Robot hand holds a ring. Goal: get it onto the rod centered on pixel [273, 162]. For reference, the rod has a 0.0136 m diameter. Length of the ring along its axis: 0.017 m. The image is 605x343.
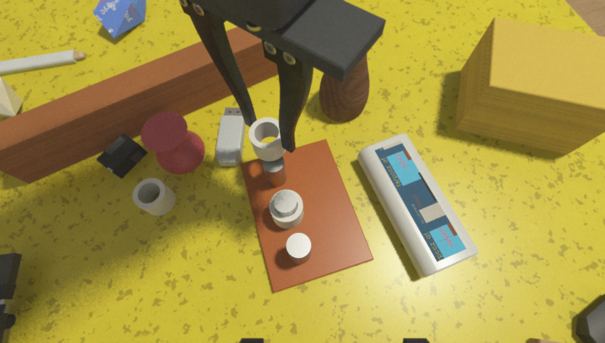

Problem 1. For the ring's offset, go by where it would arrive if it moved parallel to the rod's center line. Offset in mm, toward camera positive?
-9.8 mm

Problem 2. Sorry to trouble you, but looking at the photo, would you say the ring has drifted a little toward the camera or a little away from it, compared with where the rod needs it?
away

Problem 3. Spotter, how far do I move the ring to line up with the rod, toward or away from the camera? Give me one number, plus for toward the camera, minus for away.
+9.8 mm
